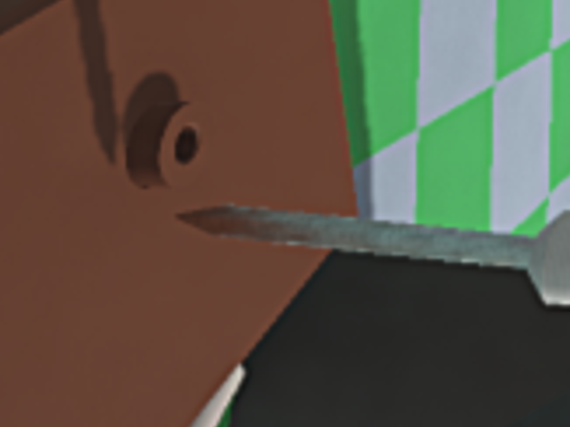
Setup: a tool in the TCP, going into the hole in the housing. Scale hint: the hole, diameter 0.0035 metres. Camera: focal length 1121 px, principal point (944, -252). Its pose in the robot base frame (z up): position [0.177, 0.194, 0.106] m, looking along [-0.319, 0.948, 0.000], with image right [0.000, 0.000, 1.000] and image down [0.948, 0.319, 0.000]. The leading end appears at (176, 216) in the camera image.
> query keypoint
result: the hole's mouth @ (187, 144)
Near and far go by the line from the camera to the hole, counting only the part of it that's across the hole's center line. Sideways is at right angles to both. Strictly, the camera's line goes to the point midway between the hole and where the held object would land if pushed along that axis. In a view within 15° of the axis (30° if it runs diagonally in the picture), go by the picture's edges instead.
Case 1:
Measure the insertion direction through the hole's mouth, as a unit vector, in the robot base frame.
[0.00, 0.00, -1.00]

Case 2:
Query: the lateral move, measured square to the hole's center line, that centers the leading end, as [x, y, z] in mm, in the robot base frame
[-6.5, 2.8, 0.0]

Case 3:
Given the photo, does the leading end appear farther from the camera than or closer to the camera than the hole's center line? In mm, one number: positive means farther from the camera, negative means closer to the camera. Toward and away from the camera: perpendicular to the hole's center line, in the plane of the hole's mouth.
-2.5

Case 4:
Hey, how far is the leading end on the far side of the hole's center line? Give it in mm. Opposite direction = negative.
-2.5

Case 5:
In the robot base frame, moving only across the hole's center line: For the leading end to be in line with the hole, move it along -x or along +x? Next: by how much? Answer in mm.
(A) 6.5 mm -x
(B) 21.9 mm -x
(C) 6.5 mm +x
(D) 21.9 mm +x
A

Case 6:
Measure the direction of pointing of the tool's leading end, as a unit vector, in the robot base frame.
[-0.09, -0.03, -1.00]

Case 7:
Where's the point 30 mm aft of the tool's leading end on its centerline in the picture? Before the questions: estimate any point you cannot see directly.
(486, 247)

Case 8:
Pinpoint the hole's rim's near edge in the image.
(176, 143)

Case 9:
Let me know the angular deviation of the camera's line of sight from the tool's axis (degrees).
60 degrees

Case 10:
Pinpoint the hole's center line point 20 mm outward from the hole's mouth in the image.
(387, 144)

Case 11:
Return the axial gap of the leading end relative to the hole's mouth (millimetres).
2.1 mm

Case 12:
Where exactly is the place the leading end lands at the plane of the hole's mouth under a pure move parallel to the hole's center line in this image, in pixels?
(154, 216)

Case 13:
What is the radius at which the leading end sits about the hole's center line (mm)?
7.1 mm
